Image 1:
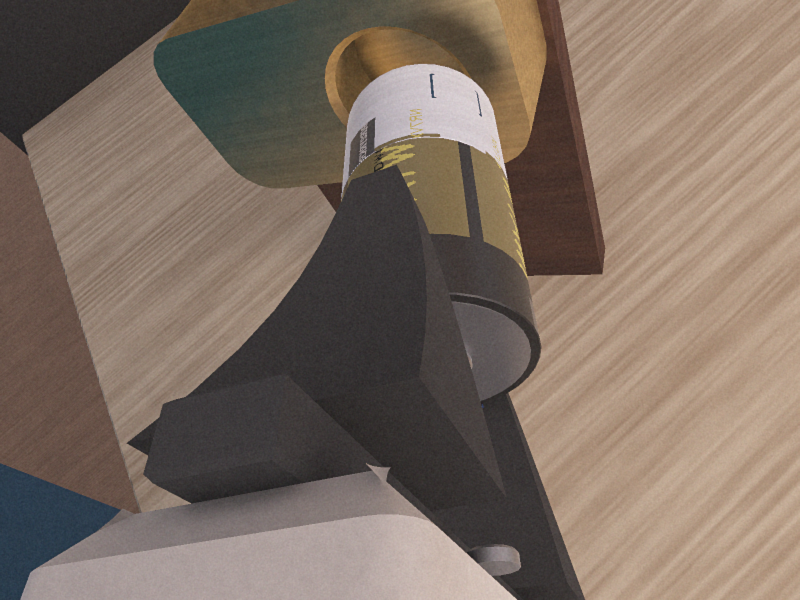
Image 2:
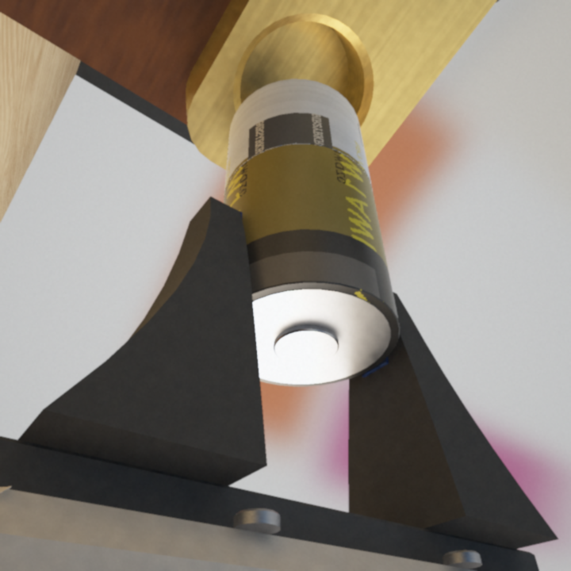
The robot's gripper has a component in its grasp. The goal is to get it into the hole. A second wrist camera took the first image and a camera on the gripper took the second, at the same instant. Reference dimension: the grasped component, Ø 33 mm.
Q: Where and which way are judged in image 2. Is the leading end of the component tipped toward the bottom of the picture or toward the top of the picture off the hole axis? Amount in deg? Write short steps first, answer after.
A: Leading end at (294, 140)
50 mm back along its center line: (303, 294)
If it were straight, that would be at (349, 234)
The difference has a component of 62.9 px toward the bottom of the picture
At about 4.65 px/mm, that's 62.9 / 4.65 = 13.5 mm
Its rear end leans asin(13.5 / 50) = 16° that way, so its leading end points toward the top of the picture
=> up, 16°

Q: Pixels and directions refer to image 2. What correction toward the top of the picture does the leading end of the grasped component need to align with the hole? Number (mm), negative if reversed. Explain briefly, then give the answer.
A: Leading end at (294, 140), hole at (304, 93)
Gap along the axis ≈ 13.7 mm
Pushed straight in, it lands at (285, 123)
Its miss has a component of 28.9 px toward the bottom of the picture
Scale that way ≈ 3.77 px/mm
Offset = 28.9 / 3.77 = 7.7 mm
=> +7.7

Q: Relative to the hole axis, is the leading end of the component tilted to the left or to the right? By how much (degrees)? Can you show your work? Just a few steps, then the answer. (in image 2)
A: Leading end at (294, 140)
50 mm back along its center line: (303, 294)
If it were straight, that would be at (349, 234)
The difference has a component of 39.4 px to the left
At about 5.37 px/mm, that's 39.4 / 5.37 = 7.3 mm
Its rear end leans asin(7.3 / 50) = 8° that way, so its leading end points to the right
=> right, 8°
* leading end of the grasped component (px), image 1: (421, 133)
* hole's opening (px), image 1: (400, 100)
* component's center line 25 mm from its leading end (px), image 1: (425, 208)
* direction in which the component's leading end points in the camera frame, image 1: [-0.02, -0.77, 0.64]
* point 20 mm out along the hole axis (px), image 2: (322, 115)
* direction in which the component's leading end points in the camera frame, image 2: [-0.02, -0.77, 0.64]
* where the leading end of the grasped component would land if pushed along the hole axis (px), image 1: (435, 93)
